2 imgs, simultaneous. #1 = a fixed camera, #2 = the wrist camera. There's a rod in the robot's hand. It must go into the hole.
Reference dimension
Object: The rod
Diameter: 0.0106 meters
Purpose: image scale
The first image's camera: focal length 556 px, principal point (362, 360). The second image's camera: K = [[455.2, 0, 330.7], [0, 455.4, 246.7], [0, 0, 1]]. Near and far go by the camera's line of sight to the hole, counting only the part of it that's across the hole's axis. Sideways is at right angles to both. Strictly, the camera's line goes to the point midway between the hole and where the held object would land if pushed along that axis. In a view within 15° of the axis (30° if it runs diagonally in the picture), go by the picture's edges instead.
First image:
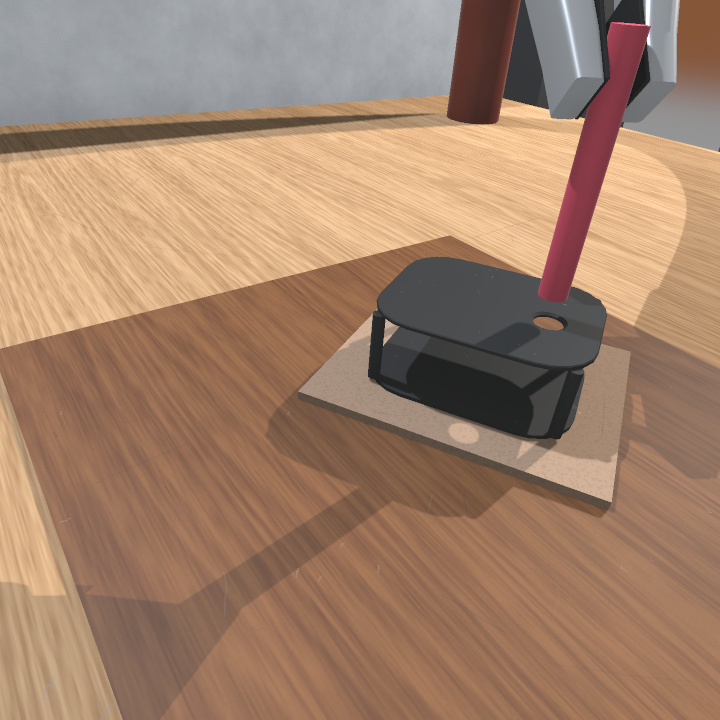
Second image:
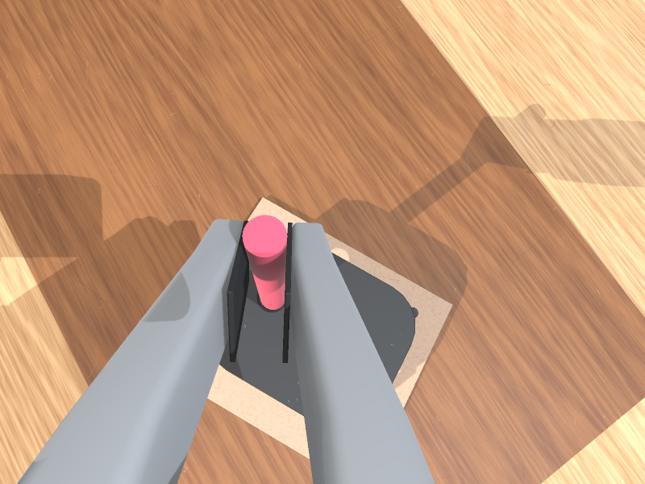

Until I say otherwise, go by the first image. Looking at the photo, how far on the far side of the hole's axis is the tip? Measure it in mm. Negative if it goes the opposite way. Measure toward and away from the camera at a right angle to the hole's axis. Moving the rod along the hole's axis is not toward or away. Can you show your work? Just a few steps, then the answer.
Tip at (552, 295), hole at (549, 320)
Gap along the axis ≈ 9.9 mm
Pushed straight in, it lands at (545, 318)
Its miss has a component of 1.3 px further from the camera
Scale that way ≈ 1.24 px/mm
Offset = 1.3 / 1.24 = 1.0 mm
Answer: +1.0

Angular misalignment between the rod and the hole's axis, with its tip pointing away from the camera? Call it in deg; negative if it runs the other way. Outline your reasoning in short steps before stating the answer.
Tip at (552, 295)
50 mm back along its center line: (592, 155)
If it were straight, that would be at (592, 155)
The difference has a component of 0.3 px nearer to the camera
At about 0.73 px/mm, that's 0.3 / 0.73 = 0.4 mm
Its back end leans asin(0.4 / 50) = 0° that way
Answer: 0

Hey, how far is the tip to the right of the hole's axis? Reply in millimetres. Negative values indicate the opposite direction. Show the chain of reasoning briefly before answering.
Tip at (552, 295), hole at (549, 320)
Gap along the axis ≈ 9.9 mm
Pushed straight in, it lands at (545, 318)
Its miss has a component of 3.8 px to the left
Scale that way ≈ 2.78 px/mm
Offset = 3.8 / 2.78 = 1.4 mm
Answer: -1.4
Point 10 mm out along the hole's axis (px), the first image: (556, 297)
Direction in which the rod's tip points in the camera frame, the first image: [-0.06, 0.82, 0.58]
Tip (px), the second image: (273, 297)
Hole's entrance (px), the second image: (272, 297)
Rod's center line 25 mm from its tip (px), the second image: (271, 285)
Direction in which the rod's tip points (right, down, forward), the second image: [-0.10, 0.28, 0.96]
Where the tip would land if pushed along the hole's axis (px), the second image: (273, 300)
